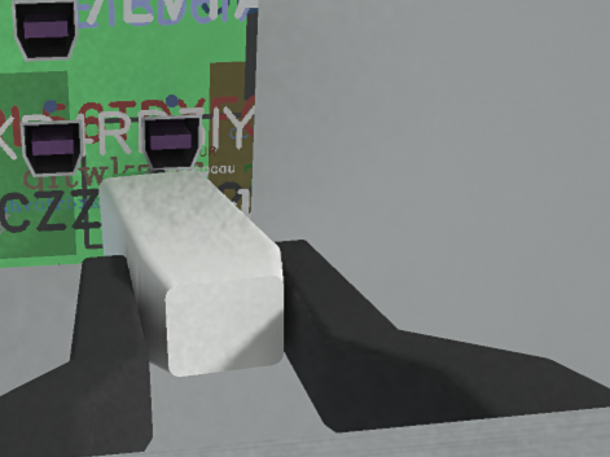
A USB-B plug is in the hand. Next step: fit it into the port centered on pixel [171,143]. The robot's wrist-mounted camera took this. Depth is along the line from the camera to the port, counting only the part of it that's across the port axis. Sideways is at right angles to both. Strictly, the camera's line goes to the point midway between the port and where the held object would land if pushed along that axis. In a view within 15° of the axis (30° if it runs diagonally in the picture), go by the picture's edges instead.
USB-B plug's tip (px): (139, 194)
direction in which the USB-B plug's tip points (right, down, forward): [-0.14, -0.31, 0.94]
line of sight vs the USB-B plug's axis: 17°
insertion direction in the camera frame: [-0.08, -0.38, 0.92]
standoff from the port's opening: 4.0 mm
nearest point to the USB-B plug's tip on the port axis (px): (175, 149)
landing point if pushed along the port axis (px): (136, 186)
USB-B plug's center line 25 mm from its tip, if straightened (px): (159, 254)
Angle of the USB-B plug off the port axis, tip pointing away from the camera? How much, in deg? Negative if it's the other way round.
2
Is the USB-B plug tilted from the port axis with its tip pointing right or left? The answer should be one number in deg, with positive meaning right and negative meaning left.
-5
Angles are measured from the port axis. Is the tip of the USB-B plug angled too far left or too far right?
Too far left
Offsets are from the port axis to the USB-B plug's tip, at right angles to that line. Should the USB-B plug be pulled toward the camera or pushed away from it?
pulled
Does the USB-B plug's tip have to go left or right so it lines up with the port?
right
